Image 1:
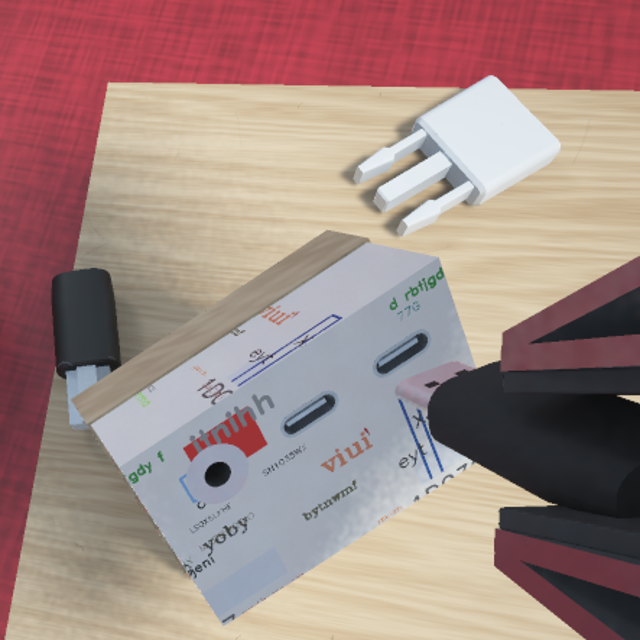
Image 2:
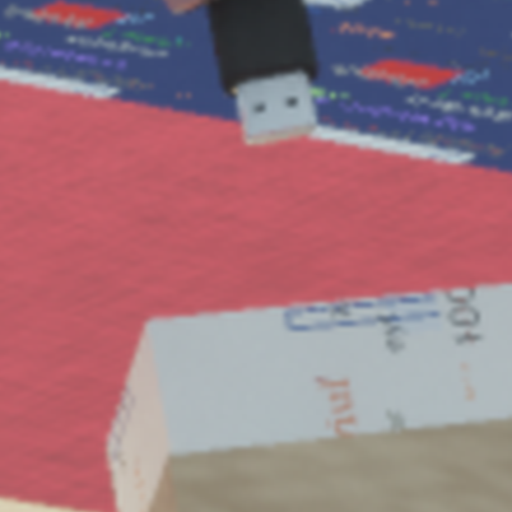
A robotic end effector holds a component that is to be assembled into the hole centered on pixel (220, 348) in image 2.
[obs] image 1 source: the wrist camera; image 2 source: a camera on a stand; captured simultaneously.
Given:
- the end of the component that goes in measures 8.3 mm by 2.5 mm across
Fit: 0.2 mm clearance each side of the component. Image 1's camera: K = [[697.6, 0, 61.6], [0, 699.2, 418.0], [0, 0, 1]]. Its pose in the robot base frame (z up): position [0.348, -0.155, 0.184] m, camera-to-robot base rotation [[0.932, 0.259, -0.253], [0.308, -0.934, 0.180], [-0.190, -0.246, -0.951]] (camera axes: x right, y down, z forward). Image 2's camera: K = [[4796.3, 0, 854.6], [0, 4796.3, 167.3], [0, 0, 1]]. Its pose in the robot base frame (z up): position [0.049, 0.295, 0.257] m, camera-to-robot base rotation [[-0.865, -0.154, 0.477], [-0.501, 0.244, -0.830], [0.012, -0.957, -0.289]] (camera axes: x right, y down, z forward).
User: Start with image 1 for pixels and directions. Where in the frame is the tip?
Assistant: (427, 379)

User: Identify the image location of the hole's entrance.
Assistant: (401, 353)

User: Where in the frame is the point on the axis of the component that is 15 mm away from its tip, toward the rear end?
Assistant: (538, 429)

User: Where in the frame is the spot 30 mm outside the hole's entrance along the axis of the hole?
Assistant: (586, 430)

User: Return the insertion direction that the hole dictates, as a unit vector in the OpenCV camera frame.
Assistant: [-0.21, -0.36, 0.91]

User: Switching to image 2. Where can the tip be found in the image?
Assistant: (281, 136)

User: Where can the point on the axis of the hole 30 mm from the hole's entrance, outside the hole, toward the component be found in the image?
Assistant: (176, 112)

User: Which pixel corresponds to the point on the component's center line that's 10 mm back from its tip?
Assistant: (266, 57)

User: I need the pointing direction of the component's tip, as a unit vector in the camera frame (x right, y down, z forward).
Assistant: [0.22, 0.89, -0.39]

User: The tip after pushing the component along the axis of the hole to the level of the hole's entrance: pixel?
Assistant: (314, 303)

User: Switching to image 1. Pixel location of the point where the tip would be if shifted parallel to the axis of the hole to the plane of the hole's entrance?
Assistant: (323, 333)

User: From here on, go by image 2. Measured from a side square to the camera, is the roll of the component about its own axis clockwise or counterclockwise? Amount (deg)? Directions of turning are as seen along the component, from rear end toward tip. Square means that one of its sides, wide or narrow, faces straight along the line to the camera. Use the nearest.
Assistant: Can't tell exactly from this view: somewhere between 6° clockwise and 24° counterclockwise. I'd look again from closer, or from another side.

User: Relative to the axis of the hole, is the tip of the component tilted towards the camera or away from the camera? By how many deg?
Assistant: 0°

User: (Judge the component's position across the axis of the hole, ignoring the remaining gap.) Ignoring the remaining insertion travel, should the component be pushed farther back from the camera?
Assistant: Yes.

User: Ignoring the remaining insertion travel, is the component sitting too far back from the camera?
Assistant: No.

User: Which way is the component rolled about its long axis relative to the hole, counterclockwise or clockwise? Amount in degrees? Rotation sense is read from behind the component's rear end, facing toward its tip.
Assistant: 15° clockwise

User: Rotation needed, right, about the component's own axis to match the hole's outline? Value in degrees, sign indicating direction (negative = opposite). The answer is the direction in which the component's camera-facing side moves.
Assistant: 15

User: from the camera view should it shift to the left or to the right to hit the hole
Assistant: to the left

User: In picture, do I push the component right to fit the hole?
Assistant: No
